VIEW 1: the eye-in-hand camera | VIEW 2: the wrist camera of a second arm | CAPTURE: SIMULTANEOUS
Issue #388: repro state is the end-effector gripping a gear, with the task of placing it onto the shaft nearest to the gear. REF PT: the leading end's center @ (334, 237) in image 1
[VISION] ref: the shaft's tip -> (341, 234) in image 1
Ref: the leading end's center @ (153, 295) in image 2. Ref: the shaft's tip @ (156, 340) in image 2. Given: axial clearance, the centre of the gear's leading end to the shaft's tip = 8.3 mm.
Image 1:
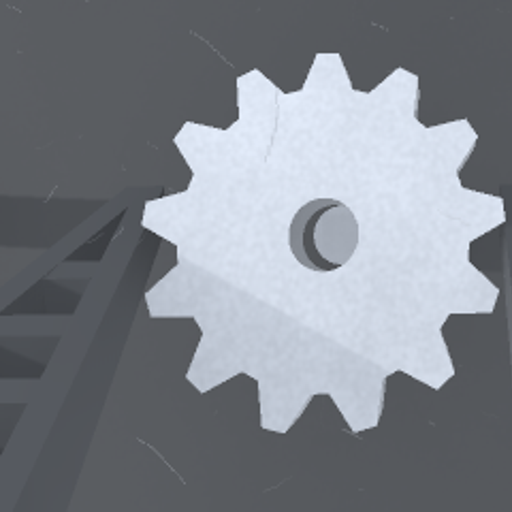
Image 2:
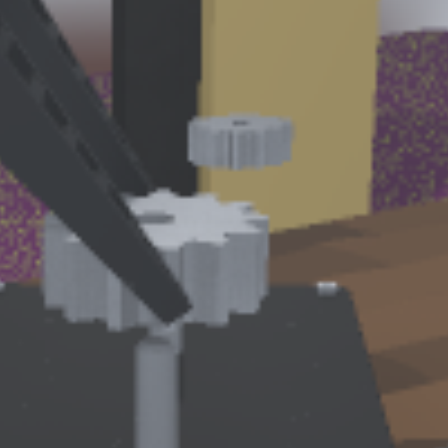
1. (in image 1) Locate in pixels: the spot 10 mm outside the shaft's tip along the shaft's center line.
(333, 231)
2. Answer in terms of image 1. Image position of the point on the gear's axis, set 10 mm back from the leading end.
(327, 235)
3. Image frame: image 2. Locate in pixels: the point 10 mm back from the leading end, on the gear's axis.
(153, 240)
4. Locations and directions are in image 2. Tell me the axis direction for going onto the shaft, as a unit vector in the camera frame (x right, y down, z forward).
[0.05, 0.94, 0.32]
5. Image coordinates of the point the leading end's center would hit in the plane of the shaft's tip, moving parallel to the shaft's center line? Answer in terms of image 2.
(153, 340)
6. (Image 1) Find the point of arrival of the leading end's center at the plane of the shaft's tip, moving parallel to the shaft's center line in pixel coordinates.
(341, 239)
